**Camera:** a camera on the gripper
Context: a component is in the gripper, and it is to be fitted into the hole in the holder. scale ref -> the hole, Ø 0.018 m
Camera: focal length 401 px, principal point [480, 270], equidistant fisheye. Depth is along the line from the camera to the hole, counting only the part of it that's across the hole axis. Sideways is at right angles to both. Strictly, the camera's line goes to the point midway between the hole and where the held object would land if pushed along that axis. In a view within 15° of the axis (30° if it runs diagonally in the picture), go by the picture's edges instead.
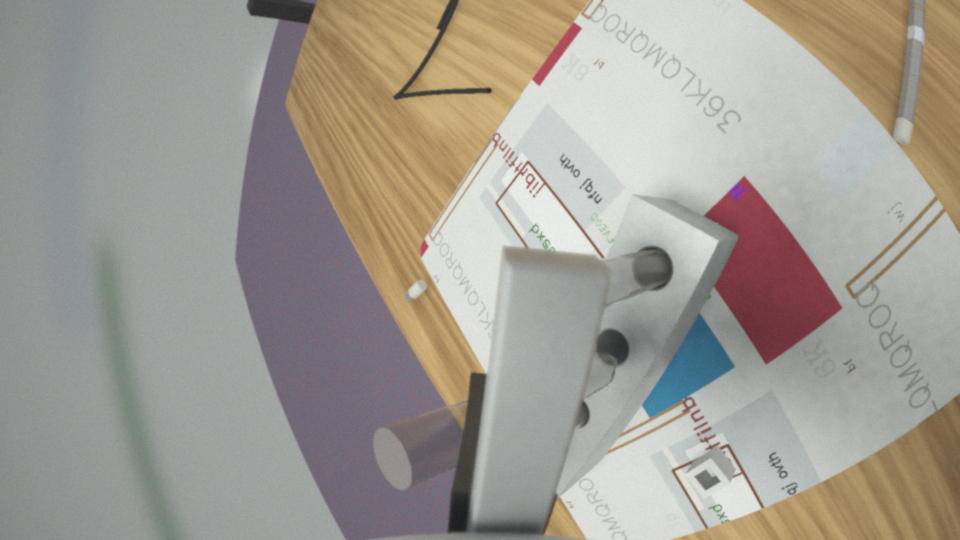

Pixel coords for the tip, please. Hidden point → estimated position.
[612, 361]
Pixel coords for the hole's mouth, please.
[611, 348]
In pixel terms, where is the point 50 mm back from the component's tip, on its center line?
[548, 393]
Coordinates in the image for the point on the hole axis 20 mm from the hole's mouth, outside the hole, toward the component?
[589, 360]
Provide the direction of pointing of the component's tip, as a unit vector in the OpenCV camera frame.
[0.70, -0.04, 0.71]
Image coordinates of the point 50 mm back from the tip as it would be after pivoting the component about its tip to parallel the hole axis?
[545, 402]
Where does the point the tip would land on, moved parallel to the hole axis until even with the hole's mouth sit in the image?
[624, 353]
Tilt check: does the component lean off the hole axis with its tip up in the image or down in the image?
Down
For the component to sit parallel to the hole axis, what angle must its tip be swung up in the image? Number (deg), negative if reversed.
2
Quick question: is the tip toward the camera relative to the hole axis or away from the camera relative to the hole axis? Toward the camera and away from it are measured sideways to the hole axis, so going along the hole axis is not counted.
Toward
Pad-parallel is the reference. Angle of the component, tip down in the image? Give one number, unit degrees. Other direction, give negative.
6
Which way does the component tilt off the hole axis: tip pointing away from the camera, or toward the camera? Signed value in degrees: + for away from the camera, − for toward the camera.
3
